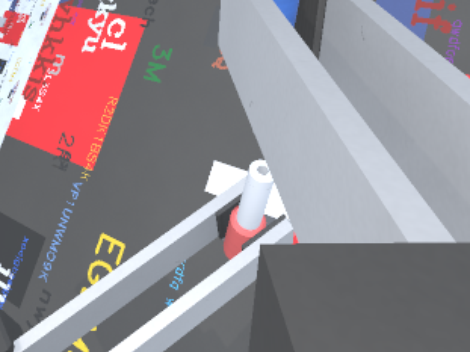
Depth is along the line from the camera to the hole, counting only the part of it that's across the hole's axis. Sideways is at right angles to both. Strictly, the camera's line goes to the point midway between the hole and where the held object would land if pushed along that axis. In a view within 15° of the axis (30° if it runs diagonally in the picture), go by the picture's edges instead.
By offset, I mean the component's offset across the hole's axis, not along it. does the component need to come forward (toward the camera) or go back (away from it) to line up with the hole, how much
back, 1.9 mm
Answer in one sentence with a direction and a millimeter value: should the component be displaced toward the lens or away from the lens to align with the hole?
It should be displaced 1.9 mm away from the lens.
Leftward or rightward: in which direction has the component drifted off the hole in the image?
Leftward
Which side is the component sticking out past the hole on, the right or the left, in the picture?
left
